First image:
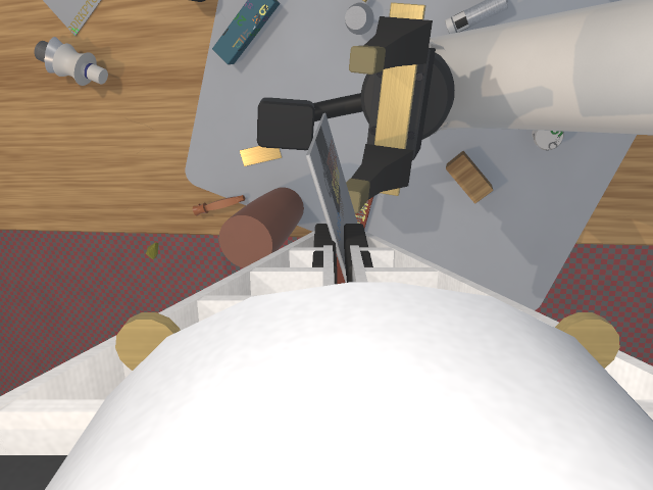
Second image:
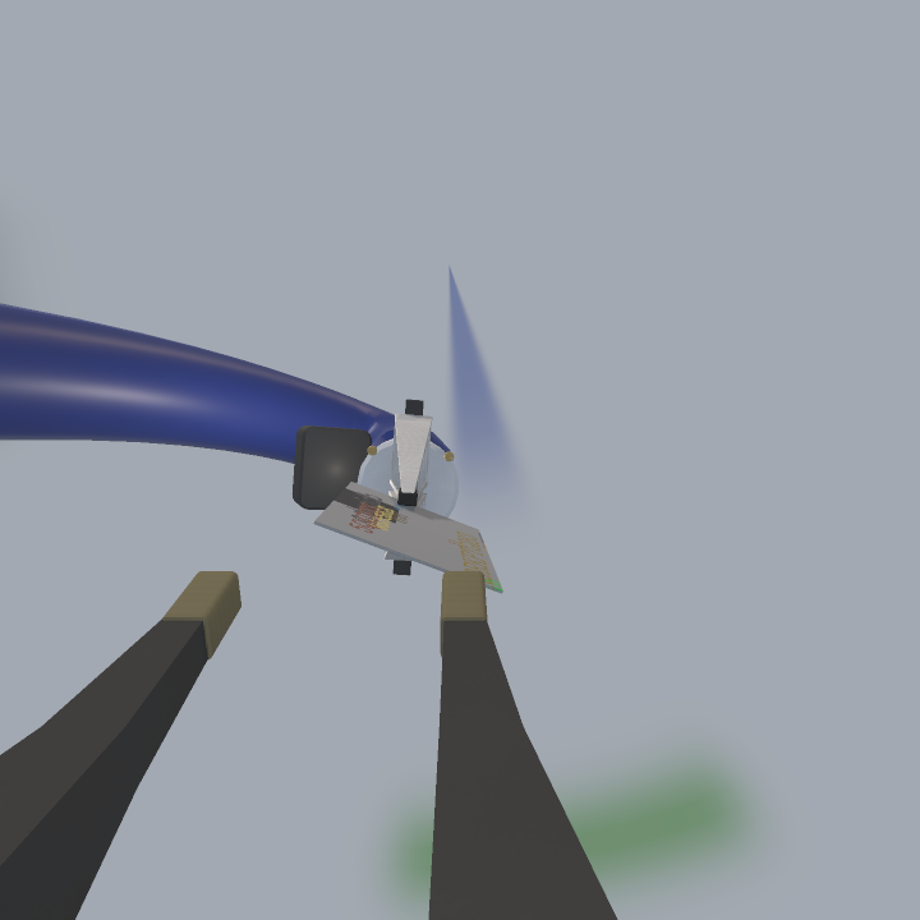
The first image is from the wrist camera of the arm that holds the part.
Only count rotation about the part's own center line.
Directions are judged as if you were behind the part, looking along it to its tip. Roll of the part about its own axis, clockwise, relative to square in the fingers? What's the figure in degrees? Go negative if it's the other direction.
-17
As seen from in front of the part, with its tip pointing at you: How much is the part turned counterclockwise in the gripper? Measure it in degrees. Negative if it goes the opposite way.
-17
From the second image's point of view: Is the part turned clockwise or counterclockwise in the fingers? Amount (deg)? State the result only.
Clockwise, 17 deg
